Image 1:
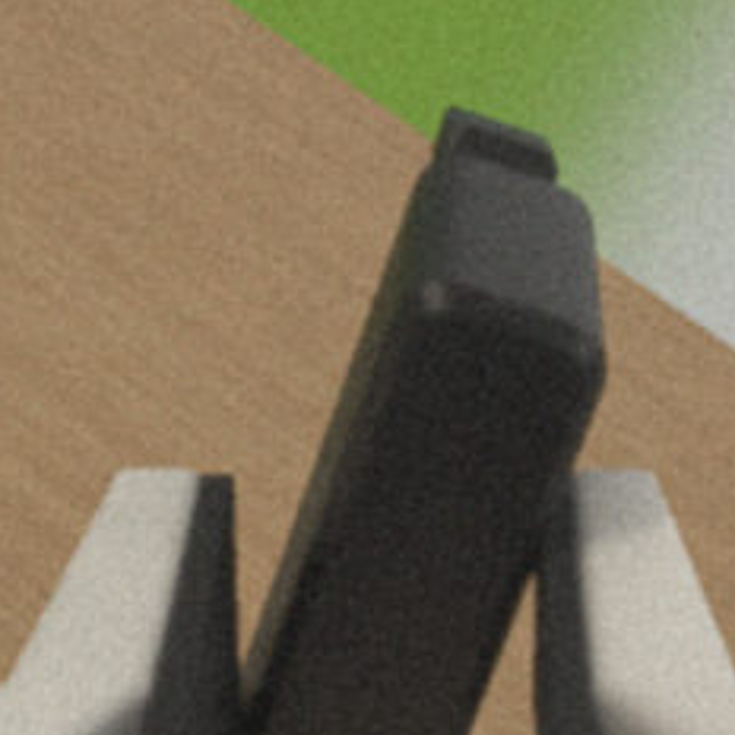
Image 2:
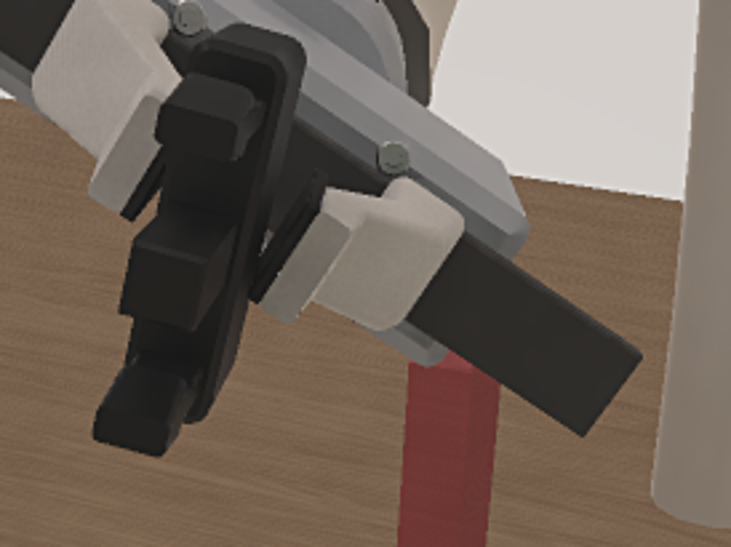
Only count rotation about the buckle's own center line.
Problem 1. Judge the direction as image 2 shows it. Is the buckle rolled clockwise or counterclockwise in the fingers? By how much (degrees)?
19.0° counterclockwise

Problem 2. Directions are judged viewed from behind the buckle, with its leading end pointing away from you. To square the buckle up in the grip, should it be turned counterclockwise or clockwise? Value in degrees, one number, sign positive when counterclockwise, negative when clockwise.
+19.0

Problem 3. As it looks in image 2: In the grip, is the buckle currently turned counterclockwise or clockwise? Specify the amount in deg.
19.0° counterclockwise
